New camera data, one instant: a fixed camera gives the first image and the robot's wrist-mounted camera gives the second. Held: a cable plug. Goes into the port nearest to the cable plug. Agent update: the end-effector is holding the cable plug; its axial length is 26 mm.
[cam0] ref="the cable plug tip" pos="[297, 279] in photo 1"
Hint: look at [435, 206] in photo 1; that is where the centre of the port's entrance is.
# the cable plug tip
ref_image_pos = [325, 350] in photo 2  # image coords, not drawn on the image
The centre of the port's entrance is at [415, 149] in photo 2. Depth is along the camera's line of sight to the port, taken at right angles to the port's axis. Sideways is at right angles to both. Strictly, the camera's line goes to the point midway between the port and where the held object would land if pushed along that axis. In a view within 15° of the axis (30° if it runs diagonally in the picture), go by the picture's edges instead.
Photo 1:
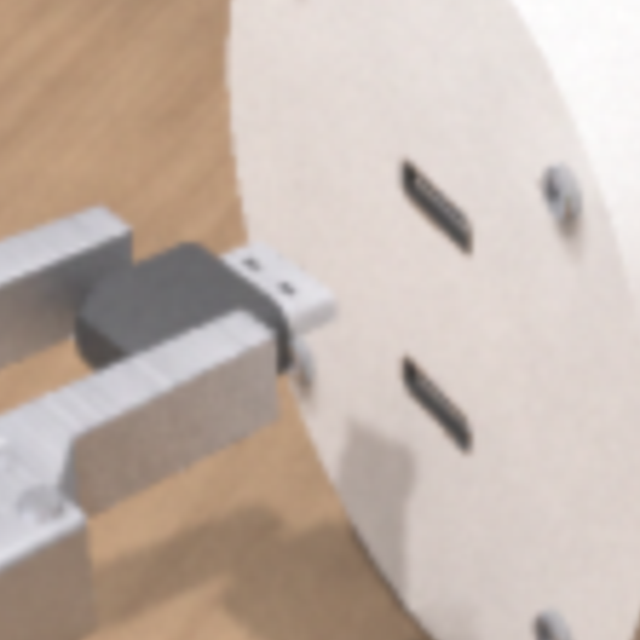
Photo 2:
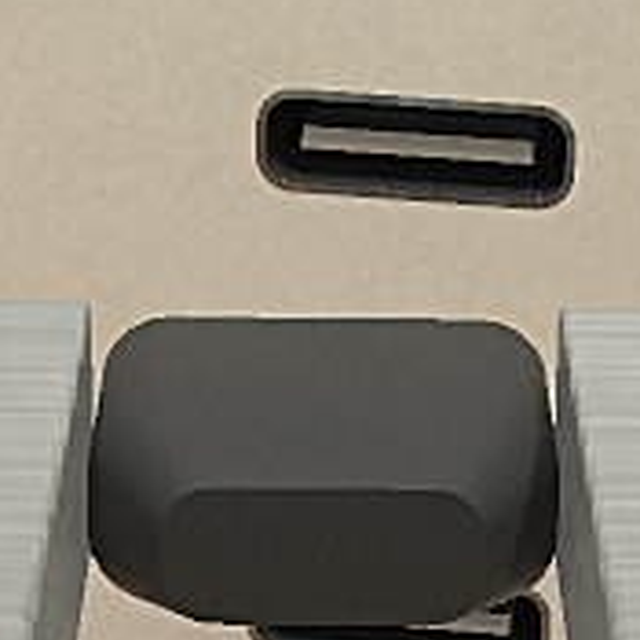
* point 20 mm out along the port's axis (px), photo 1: [282, 252]
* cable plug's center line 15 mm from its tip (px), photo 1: [190, 326]
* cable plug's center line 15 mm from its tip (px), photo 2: [324, 462]
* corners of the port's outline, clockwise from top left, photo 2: [266, 95], [568, 116], [563, 202], [264, 180]
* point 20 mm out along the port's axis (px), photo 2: [362, 260]
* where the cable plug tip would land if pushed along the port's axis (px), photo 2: [372, 249]
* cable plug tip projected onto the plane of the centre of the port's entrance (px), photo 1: [427, 240]
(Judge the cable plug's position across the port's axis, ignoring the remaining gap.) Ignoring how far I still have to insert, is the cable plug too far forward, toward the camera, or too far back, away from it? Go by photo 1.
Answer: It's too far back.
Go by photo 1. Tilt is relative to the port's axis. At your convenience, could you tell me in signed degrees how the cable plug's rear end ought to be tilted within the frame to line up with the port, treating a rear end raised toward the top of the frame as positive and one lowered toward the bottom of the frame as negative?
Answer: +6.0°
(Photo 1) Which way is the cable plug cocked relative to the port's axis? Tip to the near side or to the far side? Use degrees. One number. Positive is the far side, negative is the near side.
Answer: 6.3
